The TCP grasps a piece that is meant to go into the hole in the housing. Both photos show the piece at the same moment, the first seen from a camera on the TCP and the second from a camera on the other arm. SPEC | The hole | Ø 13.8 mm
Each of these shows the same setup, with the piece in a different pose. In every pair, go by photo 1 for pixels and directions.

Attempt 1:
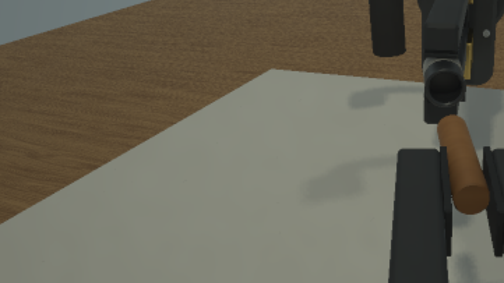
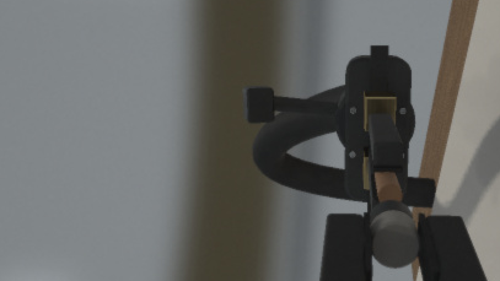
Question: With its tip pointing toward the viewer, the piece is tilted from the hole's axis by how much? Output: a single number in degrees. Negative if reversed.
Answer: 0.5

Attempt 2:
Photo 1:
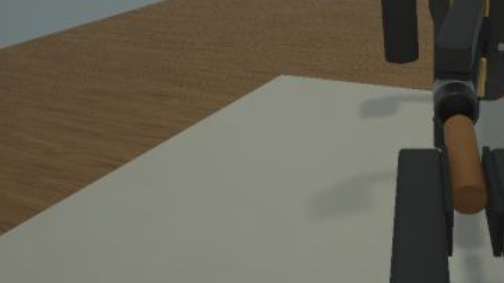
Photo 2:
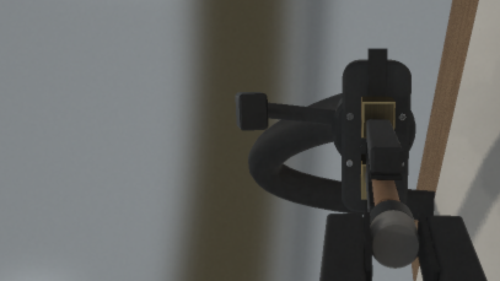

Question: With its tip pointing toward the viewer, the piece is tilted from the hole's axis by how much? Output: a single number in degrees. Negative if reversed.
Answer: 0.0
